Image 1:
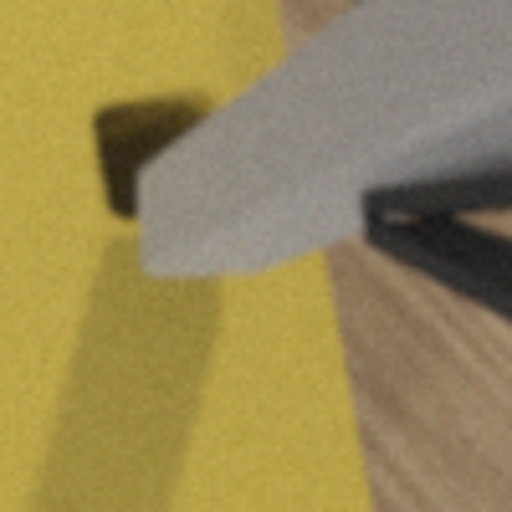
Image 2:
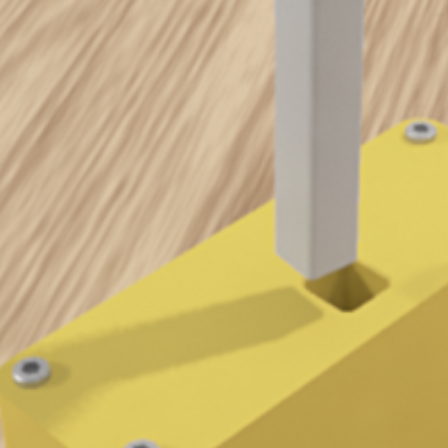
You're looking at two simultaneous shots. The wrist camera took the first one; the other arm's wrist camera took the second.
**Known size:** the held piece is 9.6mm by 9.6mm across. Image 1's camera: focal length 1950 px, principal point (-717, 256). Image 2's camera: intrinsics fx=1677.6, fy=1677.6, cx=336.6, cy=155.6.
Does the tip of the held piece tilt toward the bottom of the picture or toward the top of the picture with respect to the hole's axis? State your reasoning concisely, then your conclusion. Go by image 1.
Tip at (200, 219)
50 mm back along its center line: (381, 118)
If it were straight, that would be at (403, 158)
The difference has a component of 40.1 px toward the top of the picture
At about 16.56 px/mm, that's 40.1 / 16.56 = 2.4 mm
Its rear end leans asin(2.4 / 50) = 3° that way, so its tip points toward the bottom of the picture
=> down

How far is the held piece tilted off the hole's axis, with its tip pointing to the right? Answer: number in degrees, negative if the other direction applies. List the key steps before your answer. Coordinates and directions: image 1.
Tip at (200, 219)
50 mm back along its center line: (381, 118)
If it were straight, that would be at (403, 158)
The difference has a component of 20.6 px to the left
At about 18.27 px/mm, that's 20.6 / 18.27 = 1.1 mm
Its rear end leans asin(1.1 / 50) = 1° that way, so its tip points to the right
=> 1

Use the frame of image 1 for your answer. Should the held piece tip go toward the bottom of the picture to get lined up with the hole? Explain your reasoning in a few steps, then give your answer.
Tip at (200, 219), hole at (162, 155)
Gap along the axis ≈ 9.3 mm
Pushed straight in, it lands at (174, 226)
Its miss has a component of 71.9 px toward the bottom of the picture
Scale that way ≈ 11.1 px/mm
Offset = 71.9 / 11.1 = 6.5 mm
=> no

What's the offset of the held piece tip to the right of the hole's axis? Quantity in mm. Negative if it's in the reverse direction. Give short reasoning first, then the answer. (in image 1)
Tip at (200, 219), hole at (162, 155)
Gap along the axis ≈ 9.3 mm
Pushed straight in, it lands at (174, 226)
Its miss has a component of 10.2 px to the right
Scale that way ≈ 11.96 px/mm
Offset = 10.2 / 11.96 = 0.9 mm
=> 0.9

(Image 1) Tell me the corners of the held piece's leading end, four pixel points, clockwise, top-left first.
(137, 165), (258, 161), (264, 274), (141, 276)

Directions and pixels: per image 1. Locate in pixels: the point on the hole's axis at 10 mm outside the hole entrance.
(189, 142)

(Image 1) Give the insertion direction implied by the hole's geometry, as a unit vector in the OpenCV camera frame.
[0.21, 0.05, 0.98]

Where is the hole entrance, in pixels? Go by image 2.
(346, 282)

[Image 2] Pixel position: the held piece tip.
(316, 254)

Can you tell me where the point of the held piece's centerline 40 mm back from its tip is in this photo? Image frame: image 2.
(319, 20)

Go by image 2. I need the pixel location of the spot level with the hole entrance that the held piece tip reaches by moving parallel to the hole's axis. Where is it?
(317, 301)

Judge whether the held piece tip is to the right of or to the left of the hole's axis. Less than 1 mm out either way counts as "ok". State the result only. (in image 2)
left

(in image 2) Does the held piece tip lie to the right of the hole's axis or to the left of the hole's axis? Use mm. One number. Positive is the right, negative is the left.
-4.7
